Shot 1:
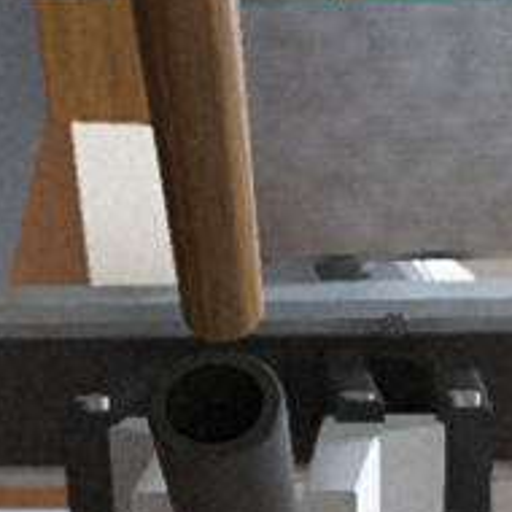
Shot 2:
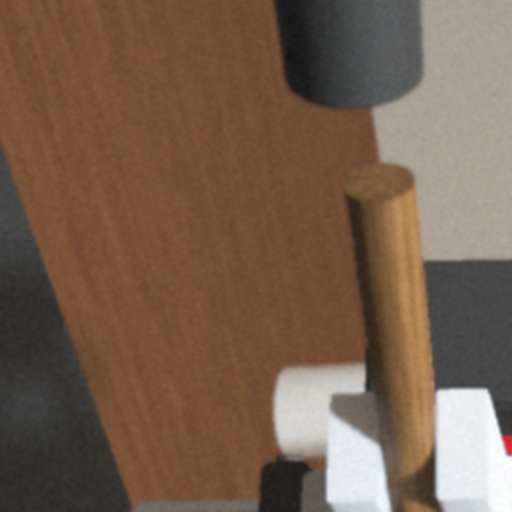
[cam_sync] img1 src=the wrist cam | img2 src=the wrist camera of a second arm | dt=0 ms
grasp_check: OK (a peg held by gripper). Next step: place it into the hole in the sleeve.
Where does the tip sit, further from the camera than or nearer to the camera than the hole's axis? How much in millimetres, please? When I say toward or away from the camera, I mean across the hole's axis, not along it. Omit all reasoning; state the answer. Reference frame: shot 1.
1.8 mm further
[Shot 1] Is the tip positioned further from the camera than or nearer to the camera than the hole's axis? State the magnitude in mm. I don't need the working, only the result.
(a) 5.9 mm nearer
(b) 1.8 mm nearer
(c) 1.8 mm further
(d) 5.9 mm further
c
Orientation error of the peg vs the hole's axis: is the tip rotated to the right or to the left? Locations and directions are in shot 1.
Left
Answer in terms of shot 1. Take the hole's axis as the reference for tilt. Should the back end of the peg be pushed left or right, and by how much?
Left, 2°
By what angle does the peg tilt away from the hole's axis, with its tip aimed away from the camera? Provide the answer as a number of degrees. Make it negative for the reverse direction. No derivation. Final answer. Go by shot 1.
0
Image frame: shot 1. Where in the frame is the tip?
(222, 309)
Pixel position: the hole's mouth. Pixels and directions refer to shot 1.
(214, 403)
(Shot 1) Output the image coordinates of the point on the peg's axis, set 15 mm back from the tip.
(205, 172)
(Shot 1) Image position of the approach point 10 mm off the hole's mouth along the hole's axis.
(200, 330)
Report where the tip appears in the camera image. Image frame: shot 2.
(379, 181)
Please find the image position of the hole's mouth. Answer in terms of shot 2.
(355, 76)
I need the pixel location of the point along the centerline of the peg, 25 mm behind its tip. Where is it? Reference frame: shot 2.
(401, 368)
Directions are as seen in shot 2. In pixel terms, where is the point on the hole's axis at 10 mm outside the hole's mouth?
(363, 169)
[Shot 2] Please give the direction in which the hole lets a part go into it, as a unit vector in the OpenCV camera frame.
[0.00, -0.73, -0.68]
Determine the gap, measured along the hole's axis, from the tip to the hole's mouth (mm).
10.0
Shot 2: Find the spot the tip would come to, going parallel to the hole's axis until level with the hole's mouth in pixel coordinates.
(372, 88)
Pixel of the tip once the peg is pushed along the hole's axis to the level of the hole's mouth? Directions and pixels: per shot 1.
(235, 383)
